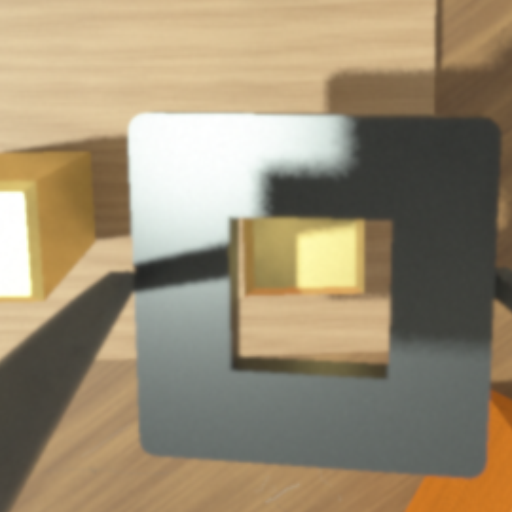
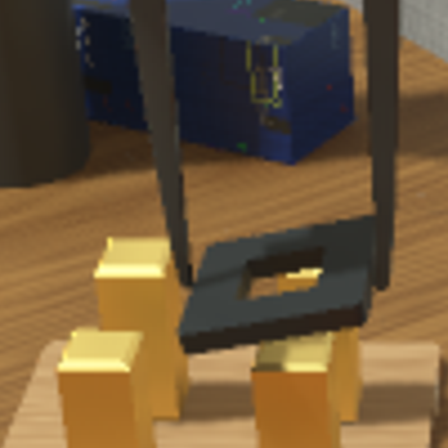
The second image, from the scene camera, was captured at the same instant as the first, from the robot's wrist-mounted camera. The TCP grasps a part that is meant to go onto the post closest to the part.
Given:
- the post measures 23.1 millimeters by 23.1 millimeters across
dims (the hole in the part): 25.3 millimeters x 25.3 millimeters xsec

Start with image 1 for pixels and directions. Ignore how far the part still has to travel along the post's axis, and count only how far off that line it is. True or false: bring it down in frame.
False
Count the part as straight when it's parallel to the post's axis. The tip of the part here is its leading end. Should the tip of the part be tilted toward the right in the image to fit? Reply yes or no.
no
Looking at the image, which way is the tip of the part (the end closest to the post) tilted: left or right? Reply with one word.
right
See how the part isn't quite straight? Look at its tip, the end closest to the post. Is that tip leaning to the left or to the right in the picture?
Right
